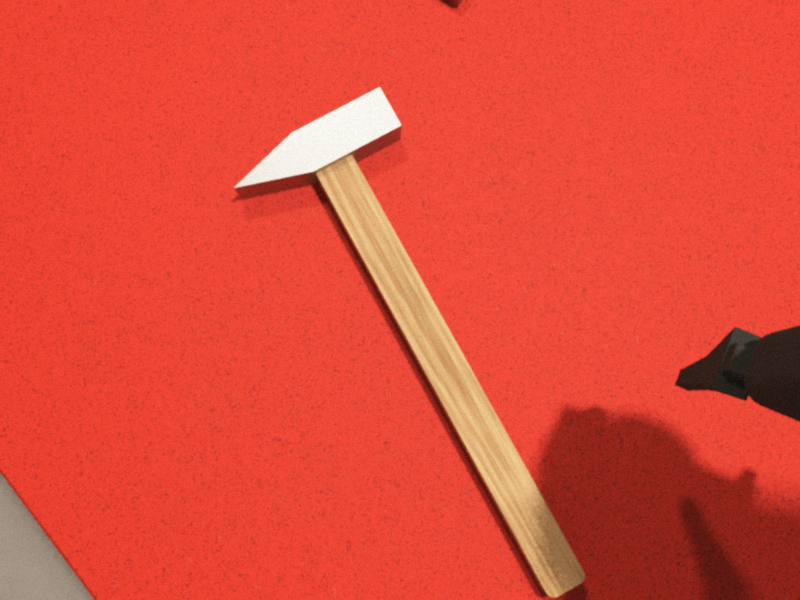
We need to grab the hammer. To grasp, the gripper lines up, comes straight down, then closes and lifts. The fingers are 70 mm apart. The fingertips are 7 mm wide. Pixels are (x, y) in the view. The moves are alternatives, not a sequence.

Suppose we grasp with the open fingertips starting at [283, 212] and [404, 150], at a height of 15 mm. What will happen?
It's held firmly, and lifts cleanly.

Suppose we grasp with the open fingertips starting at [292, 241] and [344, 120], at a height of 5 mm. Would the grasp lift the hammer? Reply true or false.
false

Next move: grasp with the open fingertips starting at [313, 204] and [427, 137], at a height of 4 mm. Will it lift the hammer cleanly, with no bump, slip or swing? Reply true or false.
true

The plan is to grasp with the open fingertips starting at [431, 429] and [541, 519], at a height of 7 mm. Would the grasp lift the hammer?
No
